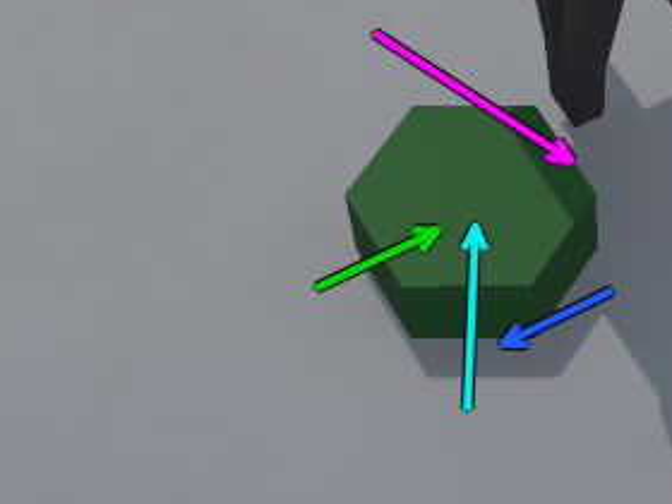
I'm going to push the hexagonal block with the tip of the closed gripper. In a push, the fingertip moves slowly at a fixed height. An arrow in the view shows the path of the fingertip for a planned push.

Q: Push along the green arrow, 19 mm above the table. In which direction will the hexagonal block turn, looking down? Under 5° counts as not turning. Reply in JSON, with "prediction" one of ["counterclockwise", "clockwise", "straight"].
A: {"prediction": "straight"}
